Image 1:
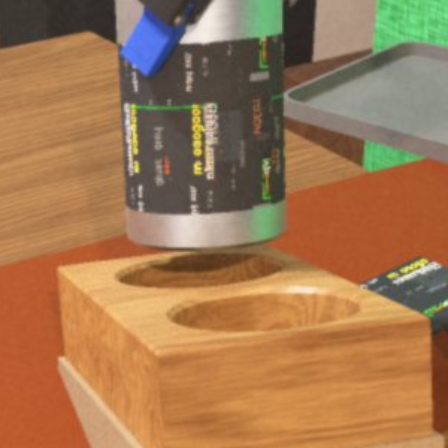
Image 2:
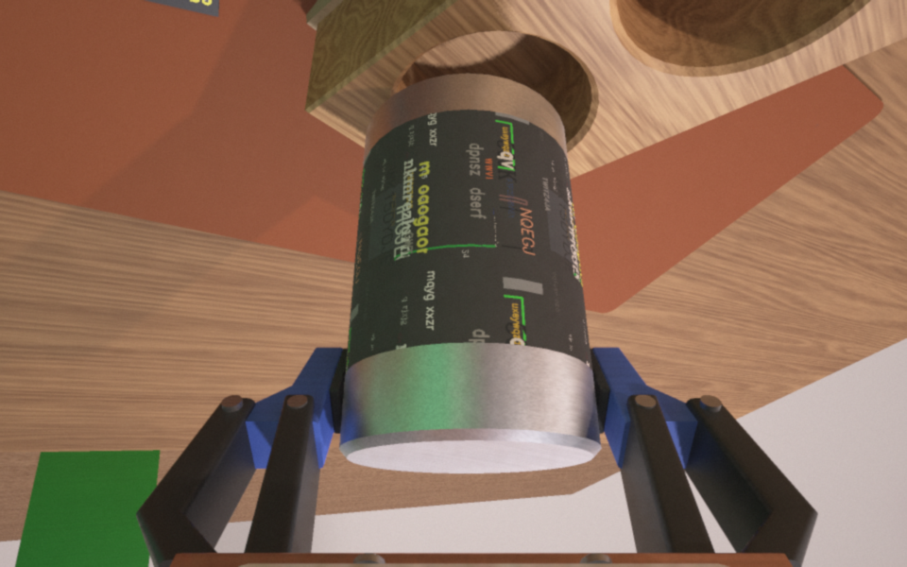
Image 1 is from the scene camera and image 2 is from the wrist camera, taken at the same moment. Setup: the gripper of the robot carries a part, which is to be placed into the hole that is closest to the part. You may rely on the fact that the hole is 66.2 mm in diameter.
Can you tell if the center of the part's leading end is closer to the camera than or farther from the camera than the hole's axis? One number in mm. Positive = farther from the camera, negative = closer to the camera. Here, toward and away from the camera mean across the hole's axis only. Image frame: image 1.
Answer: 8.5

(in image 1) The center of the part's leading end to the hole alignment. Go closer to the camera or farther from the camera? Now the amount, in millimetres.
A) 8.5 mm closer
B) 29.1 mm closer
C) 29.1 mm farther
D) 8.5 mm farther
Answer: A

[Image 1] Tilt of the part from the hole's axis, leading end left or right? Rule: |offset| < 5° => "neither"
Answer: neither

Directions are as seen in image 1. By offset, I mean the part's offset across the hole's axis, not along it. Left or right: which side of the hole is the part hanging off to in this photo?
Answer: right

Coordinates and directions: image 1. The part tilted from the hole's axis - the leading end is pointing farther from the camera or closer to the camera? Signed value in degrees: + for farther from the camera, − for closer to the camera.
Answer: 1
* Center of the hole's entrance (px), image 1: (199, 269)
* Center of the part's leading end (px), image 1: (206, 236)
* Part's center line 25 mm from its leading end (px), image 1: (204, 175)
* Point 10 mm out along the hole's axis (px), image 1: (197, 245)
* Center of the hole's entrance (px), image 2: (492, 116)
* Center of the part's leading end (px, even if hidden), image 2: (464, 146)
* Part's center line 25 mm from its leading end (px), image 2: (465, 210)
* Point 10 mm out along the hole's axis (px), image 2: (492, 140)
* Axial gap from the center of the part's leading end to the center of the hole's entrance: 12.2 mm
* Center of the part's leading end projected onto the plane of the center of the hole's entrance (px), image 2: (464, 117)
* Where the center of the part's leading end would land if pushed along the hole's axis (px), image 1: (208, 265)
